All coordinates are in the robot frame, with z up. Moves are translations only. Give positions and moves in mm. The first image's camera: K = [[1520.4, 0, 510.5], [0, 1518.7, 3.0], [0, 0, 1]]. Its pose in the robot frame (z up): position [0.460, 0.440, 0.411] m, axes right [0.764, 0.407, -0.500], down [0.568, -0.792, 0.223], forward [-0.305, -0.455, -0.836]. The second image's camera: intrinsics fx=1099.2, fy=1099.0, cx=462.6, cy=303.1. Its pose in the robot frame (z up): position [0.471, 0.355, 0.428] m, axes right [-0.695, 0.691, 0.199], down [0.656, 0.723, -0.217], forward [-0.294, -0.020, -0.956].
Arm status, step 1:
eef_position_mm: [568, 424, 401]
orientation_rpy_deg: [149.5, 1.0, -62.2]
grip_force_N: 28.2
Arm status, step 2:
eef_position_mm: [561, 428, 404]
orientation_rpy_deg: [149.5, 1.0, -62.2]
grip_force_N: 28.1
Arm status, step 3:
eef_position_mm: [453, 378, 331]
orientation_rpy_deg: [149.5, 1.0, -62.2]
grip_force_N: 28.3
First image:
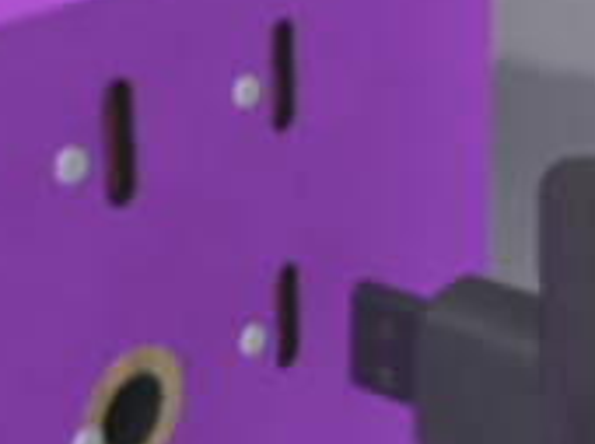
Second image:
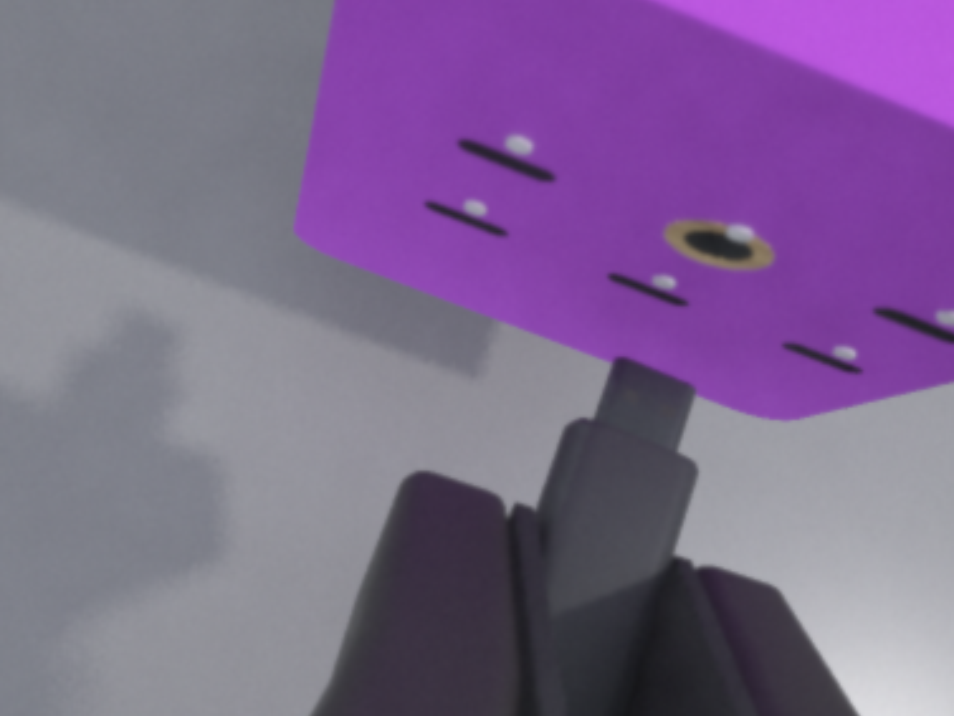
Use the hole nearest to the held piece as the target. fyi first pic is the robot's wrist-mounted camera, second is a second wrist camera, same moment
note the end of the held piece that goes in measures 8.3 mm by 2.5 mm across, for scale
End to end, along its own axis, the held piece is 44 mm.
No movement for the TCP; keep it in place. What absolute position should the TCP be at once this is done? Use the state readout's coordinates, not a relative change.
[453, 378, 331]
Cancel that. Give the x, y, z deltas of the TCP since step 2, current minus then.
[-108, -50, -73]
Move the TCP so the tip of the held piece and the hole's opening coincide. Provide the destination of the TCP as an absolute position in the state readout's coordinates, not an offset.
[447, 372, 328]
